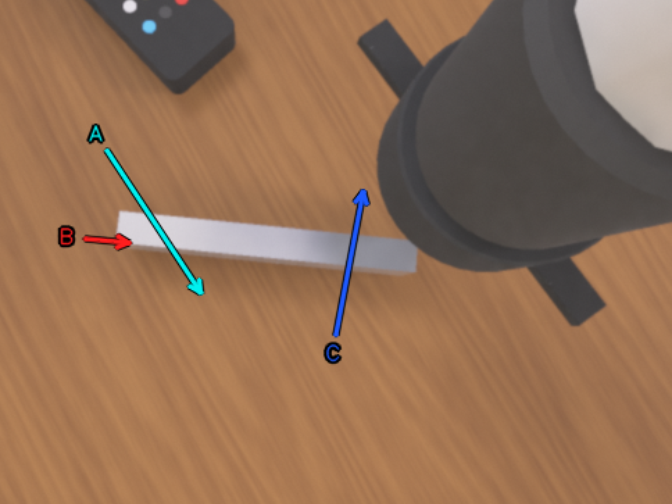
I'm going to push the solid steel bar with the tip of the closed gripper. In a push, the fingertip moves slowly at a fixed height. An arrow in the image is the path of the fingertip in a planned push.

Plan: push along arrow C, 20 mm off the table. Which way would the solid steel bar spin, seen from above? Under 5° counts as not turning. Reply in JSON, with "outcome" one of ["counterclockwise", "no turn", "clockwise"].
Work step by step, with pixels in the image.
The push goes from [335, 334] to [363, 191].
In the image, it goes mostly up.
The center of mass is at [266, 244].
The push's line passes right of the center of mass.
Pushing up, right of the center of mass, turns it counterclockwise.
Answer: {"outcome": "counterclockwise"}
